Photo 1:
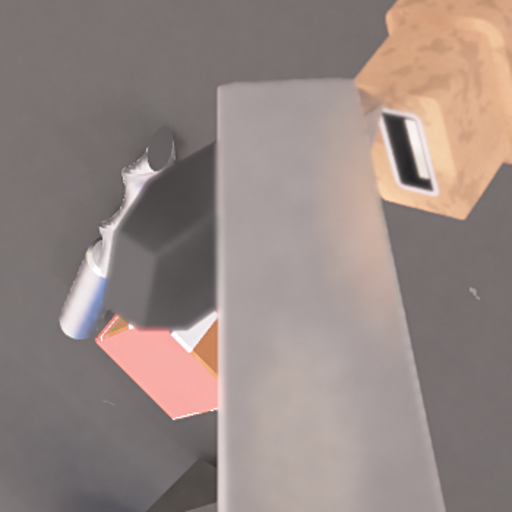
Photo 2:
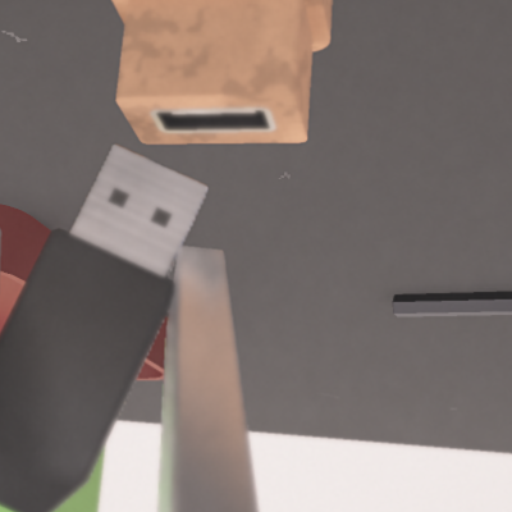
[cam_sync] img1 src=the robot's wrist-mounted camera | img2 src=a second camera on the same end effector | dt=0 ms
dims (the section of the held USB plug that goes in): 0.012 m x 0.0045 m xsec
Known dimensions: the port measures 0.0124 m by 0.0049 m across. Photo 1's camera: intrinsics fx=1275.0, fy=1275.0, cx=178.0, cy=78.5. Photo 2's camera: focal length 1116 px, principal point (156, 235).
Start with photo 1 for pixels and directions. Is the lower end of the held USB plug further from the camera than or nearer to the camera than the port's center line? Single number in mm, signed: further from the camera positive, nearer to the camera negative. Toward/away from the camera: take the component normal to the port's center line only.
-3
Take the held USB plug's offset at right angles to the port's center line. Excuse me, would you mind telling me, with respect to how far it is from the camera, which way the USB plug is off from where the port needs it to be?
Too near the camera
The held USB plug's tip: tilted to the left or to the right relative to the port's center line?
right
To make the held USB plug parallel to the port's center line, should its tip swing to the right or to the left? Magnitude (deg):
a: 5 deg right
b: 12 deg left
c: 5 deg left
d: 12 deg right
b
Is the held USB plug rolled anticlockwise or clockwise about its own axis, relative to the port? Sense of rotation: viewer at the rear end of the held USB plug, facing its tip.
clockwise
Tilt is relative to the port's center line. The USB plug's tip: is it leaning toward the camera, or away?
away
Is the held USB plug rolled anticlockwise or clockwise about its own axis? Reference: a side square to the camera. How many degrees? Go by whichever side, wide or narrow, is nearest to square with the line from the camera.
34 deg anticlockwise
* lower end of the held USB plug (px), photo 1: (358, 134)
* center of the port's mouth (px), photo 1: (408, 152)
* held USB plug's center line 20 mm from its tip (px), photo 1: (259, 197)
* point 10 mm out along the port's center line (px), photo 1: (368, 206)
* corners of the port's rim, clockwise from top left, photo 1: (380, 111), (415, 118), (434, 192), (400, 184)
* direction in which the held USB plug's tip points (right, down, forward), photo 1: [0.64, -0.32, 0.70]
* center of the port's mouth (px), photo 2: (213, 120)
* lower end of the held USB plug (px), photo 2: (160, 169)
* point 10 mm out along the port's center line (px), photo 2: (205, 202)
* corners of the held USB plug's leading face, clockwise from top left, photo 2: (113, 141), (209, 185), (206, 195), (113, 153)
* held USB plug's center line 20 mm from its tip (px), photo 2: (85, 324)
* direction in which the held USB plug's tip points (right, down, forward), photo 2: [0.42, -0.88, 0.21]
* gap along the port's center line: 5 mm
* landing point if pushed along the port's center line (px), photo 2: (164, 131)
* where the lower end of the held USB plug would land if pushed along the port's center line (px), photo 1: (378, 109)
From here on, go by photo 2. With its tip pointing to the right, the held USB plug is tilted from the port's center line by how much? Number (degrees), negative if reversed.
+19
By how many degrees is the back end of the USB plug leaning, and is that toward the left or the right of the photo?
19°, toward the left.
